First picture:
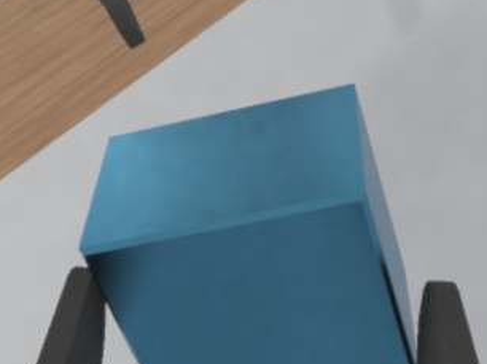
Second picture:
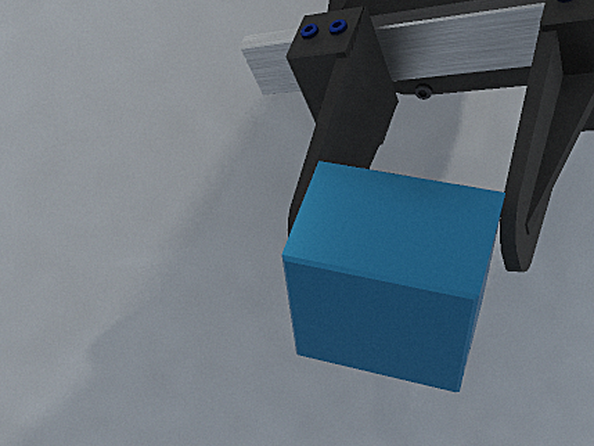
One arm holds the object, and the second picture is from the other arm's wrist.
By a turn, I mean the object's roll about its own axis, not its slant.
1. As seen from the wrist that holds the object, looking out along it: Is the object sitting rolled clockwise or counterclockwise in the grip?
Counterclockwise

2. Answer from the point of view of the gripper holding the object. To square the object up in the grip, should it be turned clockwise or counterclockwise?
Clockwise

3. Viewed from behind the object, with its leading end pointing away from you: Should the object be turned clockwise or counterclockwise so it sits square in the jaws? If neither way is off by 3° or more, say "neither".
Clockwise

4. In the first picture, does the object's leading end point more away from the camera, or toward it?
Away
